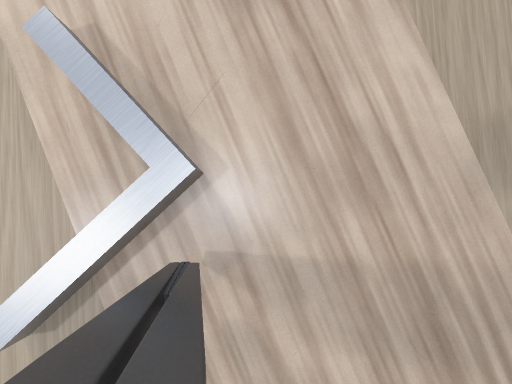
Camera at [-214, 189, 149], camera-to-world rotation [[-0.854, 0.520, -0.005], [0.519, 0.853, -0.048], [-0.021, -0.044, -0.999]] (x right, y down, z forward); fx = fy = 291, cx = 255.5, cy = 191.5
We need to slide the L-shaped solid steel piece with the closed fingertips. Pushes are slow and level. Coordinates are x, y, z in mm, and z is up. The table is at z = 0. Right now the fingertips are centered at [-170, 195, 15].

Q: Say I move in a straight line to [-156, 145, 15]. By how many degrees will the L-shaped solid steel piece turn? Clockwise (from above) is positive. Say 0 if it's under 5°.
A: 0
